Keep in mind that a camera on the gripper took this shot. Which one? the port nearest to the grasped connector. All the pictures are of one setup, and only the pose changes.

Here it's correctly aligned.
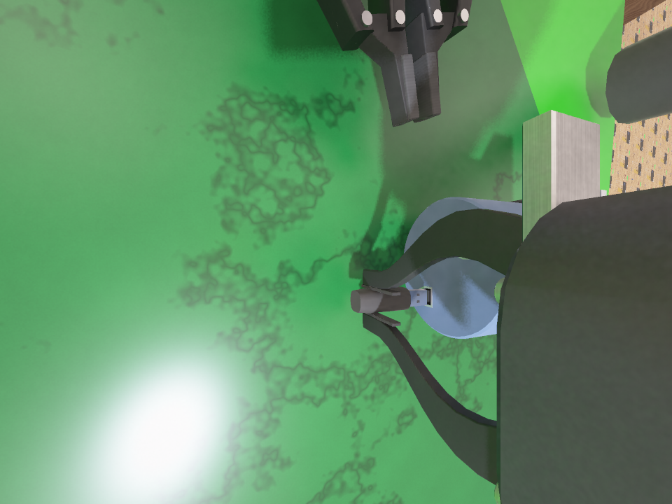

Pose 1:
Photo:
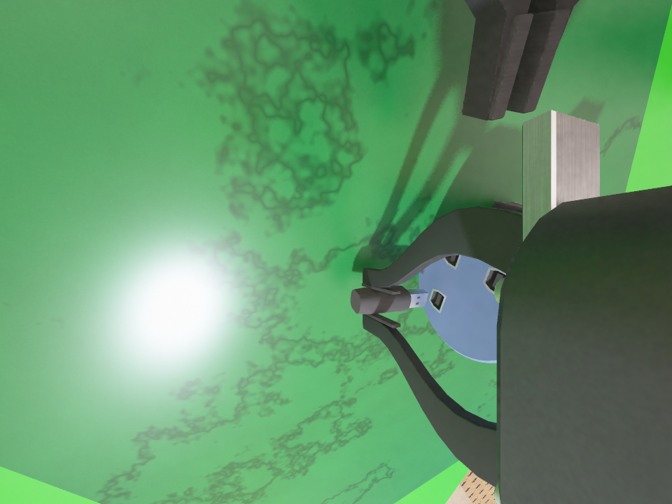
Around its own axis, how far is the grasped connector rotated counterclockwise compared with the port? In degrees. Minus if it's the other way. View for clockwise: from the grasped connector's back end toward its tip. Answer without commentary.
4
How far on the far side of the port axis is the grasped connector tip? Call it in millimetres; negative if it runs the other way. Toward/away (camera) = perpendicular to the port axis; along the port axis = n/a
3
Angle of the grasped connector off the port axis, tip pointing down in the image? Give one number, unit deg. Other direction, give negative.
0
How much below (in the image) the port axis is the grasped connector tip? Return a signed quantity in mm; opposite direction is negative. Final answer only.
-2
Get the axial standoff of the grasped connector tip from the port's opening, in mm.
6 mm

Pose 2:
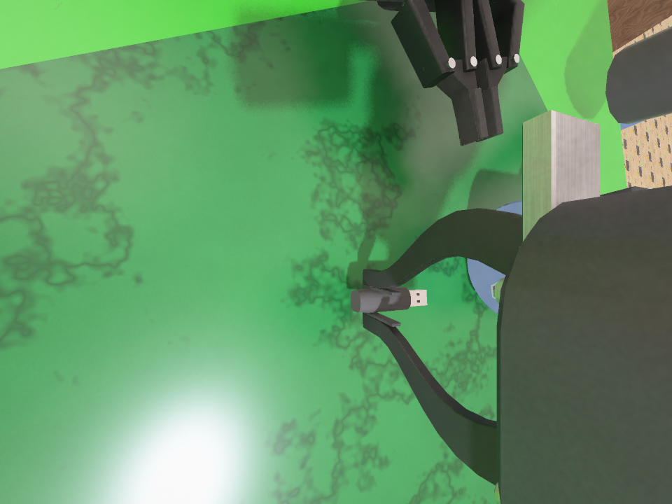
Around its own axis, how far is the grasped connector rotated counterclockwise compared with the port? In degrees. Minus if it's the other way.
-2
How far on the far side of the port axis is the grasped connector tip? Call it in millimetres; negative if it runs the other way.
4
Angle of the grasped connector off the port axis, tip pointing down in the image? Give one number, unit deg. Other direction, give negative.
1
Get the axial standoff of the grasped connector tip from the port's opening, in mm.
52 mm

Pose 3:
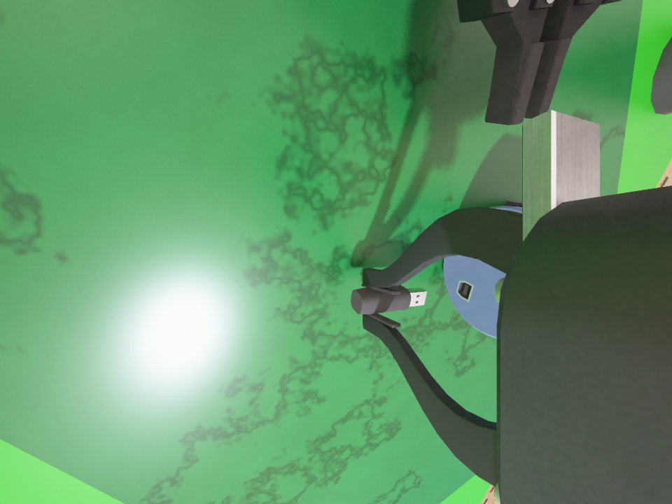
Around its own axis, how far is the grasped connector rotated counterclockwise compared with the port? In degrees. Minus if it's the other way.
1
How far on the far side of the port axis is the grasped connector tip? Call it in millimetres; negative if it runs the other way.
1
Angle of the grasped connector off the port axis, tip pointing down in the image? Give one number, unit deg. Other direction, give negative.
-1
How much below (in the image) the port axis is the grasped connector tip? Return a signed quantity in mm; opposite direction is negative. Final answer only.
1
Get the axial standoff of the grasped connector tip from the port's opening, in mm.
30 mm
